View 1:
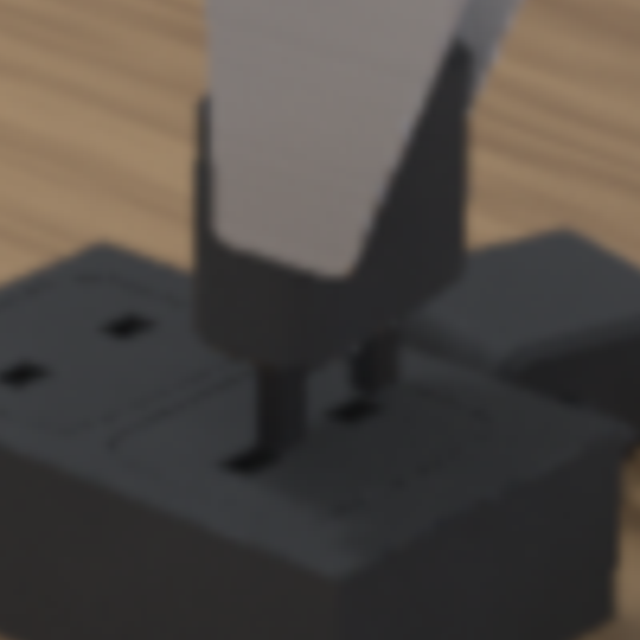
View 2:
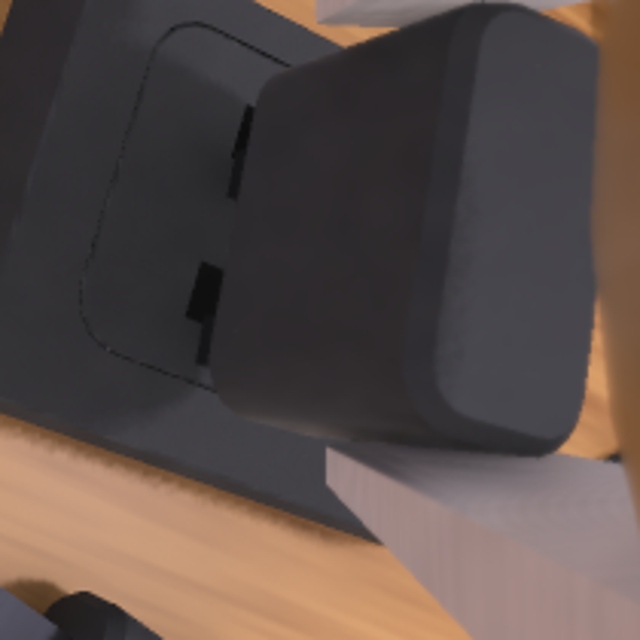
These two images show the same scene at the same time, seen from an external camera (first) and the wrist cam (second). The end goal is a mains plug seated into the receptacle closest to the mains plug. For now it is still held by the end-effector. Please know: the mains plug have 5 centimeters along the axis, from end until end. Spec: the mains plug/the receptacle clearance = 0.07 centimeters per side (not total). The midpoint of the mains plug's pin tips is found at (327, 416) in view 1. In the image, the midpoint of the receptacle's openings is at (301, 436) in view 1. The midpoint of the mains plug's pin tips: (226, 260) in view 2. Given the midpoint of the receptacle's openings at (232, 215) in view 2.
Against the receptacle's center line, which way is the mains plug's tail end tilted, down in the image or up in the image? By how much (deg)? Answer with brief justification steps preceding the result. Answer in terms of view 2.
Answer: Tip at (226, 260)
50 mm back along its center line: (529, 221)
If it were straight, that would be at (533, 244)
The difference has a component of 23.4 px up in the image
At about 10.95 px/mm, that's 23.4 / 10.95 = 2.1 mm
Its tail end leans asin(2.1 / 50) = 2° that way, so its tip points down in the image
Answer: 2 deg up

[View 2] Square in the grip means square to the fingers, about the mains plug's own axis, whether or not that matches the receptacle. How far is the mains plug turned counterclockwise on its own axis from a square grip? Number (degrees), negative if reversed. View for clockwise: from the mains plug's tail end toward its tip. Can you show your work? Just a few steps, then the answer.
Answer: Across its tip, its midline runs from (206, 368) to (246, 156)
Square in the fingers, that would run from (233, 371) to (219, 151)
So it's rolled about 17° clockwise
Answer: -17

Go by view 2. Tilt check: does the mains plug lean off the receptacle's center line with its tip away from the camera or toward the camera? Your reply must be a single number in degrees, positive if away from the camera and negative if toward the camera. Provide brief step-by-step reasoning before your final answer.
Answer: Tip at (226, 260)
50 mm back along its center line: (529, 221)
If it were straight, that would be at (533, 244)
The difference has a component of 1.5 px toward the camera
At about 8.24 px/mm, that's 1.5 / 8.24 = 0.2 mm
Its tail end leans asin(0.2 / 50) = 0° that way
Answer: 0

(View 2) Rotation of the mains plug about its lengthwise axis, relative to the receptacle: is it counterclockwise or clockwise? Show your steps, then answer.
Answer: Across its tip, its midline runs from (206, 368) to (246, 156)
Matched to the receptacle, that would run from (198, 365) to (253, 159)
So it's rolled about 5° counterclockwise
Answer: Counterclockwise

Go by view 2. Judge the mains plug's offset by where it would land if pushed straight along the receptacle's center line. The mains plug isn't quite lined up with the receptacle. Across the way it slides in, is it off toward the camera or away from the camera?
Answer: toward
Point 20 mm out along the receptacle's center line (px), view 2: (331, 204)
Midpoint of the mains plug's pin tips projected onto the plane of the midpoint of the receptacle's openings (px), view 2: (223, 260)
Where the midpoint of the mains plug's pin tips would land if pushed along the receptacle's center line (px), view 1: (327, 421)
